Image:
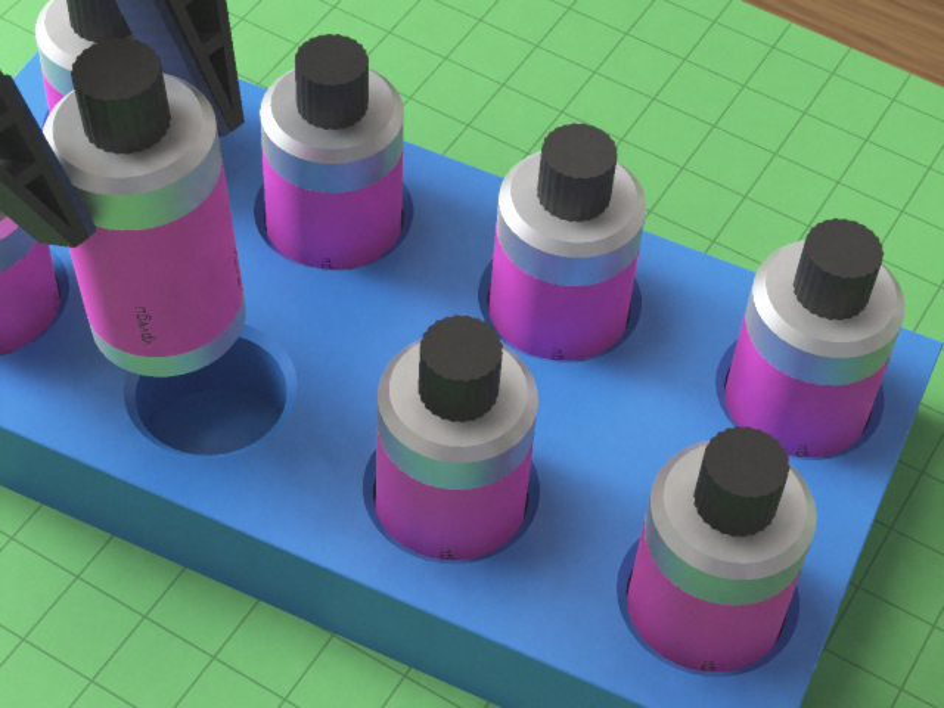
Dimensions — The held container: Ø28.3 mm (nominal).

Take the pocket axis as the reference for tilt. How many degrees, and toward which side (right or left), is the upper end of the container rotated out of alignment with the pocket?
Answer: 3° to the left
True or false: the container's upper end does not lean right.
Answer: true
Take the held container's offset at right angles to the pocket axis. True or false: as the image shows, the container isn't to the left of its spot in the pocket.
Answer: False
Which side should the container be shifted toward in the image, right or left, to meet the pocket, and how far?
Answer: Right, 6.1 mm
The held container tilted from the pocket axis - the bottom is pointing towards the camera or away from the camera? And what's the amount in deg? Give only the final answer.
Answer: 1° towards
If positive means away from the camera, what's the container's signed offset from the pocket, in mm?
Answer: -0.7 mm
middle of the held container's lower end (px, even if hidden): (170, 321)
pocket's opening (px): (210, 386)
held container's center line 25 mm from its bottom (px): (150, 231)
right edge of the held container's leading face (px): (235, 312)
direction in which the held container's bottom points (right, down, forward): [0.01, 0.61, 0.79]
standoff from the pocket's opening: 22.4 mm
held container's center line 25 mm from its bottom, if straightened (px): (158, 232)
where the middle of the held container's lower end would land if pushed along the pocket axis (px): (179, 393)
